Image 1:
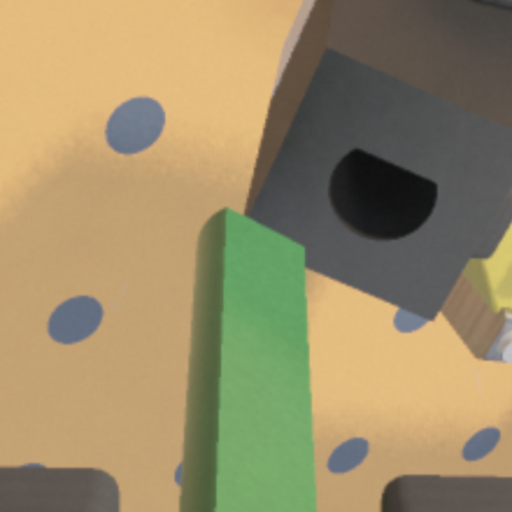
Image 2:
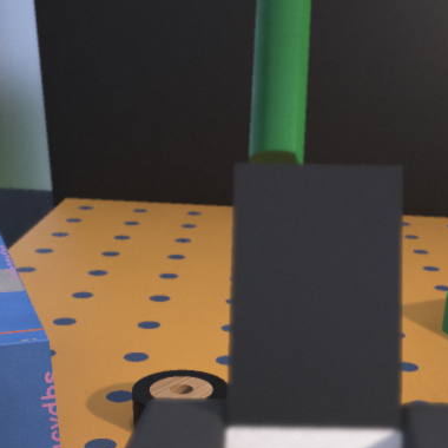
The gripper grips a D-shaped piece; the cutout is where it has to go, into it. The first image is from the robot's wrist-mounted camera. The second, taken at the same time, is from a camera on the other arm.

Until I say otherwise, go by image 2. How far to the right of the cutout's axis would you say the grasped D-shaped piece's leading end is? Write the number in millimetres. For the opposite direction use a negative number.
-5.4
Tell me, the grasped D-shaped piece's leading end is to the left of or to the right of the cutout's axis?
left
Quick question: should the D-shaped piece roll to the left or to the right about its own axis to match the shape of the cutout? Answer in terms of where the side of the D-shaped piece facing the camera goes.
right
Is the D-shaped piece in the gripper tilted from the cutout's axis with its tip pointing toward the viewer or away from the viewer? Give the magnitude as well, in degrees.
5.5 degrees away
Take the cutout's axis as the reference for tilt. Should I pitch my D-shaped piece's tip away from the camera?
No.
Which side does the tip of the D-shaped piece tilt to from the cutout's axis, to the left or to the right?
left
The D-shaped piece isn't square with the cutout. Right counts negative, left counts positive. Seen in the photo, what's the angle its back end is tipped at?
-1.6°
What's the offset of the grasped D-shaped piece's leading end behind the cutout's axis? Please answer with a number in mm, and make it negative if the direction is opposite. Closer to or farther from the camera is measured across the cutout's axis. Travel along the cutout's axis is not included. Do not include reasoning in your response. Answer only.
+9.9
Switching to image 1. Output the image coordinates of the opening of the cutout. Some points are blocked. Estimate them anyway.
(382, 192)
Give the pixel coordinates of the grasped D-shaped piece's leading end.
(250, 251)
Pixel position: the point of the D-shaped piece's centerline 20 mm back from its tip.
(249, 376)
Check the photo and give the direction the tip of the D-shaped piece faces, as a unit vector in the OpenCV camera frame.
[0.00, -0.61, 0.79]
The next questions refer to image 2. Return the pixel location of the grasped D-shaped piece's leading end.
(280, 162)
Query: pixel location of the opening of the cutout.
(318, 199)
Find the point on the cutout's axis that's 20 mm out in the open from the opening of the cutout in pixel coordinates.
(320, 60)
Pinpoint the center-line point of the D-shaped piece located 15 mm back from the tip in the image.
(285, 62)
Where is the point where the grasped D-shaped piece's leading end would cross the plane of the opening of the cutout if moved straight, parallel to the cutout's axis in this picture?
(279, 225)
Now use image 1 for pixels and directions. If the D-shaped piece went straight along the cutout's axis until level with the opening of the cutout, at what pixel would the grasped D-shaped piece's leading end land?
(261, 200)
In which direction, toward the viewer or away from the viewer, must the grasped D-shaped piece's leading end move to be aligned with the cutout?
toward
